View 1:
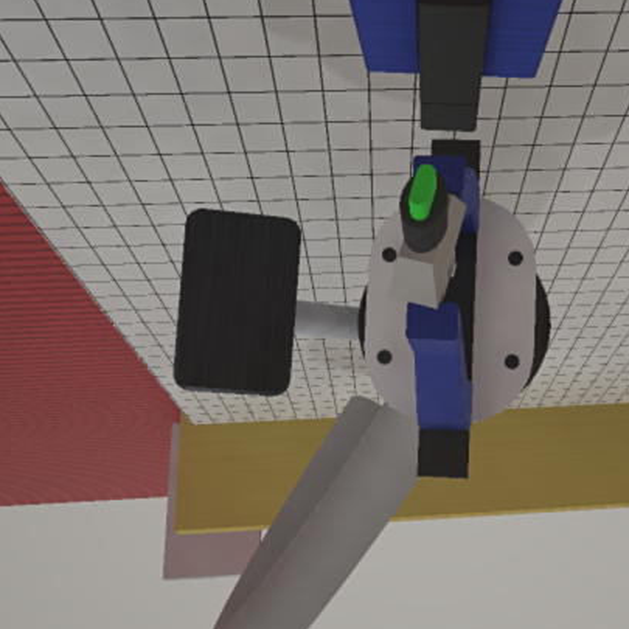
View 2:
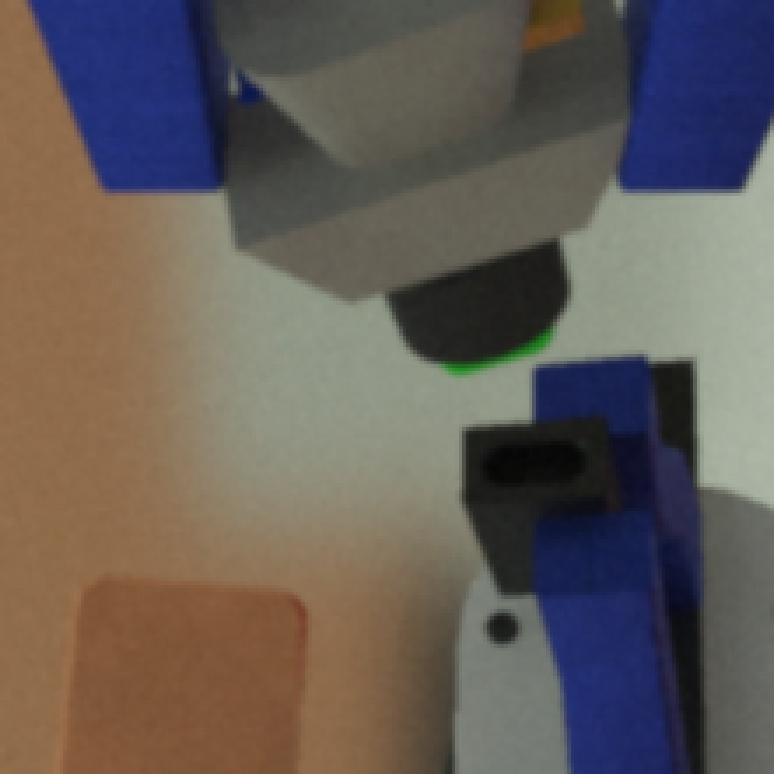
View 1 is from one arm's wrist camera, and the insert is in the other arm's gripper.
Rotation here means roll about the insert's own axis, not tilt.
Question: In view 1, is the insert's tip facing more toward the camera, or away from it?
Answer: toward
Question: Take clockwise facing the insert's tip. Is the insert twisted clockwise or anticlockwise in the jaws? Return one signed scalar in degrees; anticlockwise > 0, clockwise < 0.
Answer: -12
